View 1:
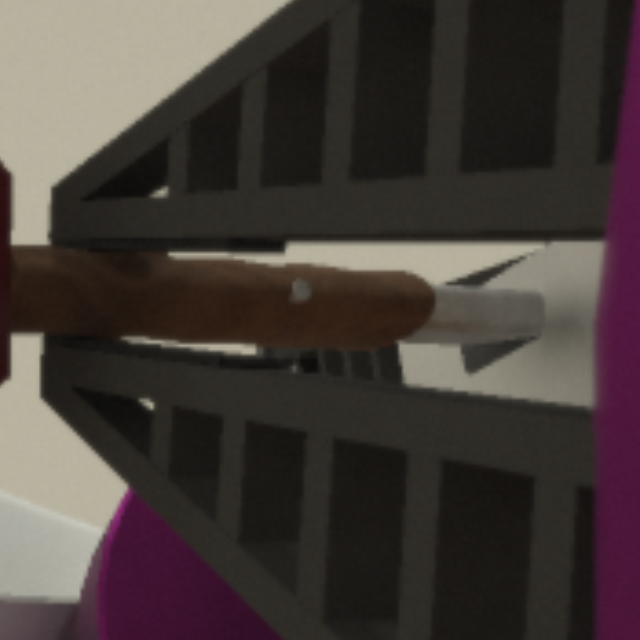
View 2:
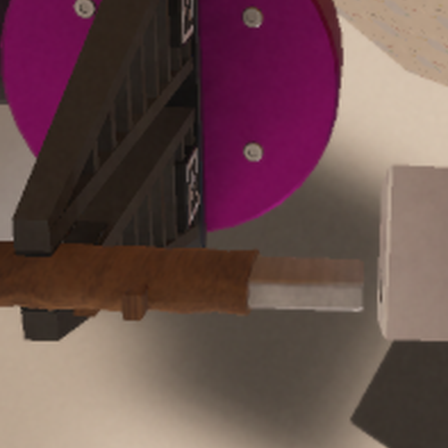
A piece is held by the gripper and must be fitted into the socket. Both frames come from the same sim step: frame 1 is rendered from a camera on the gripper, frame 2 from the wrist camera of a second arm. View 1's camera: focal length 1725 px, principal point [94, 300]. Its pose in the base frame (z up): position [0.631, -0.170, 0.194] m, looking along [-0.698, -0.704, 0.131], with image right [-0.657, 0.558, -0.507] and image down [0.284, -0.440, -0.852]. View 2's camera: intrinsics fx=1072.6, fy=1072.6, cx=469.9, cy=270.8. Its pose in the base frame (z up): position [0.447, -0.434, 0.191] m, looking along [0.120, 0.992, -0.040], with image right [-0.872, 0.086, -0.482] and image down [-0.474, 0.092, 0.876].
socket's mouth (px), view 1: [500, 334]
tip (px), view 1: [503, 319]
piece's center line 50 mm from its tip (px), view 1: [56, 292]
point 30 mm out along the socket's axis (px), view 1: [252, 320]
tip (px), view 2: [362, 284]
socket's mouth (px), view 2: [381, 286]
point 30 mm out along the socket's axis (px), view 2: [175, 279]
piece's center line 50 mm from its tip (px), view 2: [23, 273]
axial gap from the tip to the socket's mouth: 2.7 mm
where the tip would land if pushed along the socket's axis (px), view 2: [380, 285]
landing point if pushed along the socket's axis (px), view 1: [525, 320]
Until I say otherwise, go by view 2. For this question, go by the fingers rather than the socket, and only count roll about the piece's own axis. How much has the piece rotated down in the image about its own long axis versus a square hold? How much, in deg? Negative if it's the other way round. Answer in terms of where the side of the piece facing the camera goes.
-8
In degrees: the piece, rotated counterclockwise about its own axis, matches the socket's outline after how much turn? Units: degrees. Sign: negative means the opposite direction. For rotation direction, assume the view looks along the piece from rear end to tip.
15
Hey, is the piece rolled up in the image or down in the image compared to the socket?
down
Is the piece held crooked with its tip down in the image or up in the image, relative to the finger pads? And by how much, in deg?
0°
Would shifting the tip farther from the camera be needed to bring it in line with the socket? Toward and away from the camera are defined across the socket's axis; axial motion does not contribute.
no
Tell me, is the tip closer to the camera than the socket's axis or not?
no
